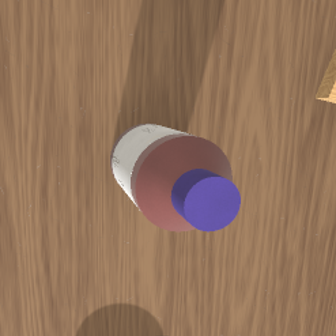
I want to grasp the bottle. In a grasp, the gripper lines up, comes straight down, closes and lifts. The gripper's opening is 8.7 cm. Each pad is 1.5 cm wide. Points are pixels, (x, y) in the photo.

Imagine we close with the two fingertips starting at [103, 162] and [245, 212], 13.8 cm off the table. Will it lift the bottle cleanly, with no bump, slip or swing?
Yes.
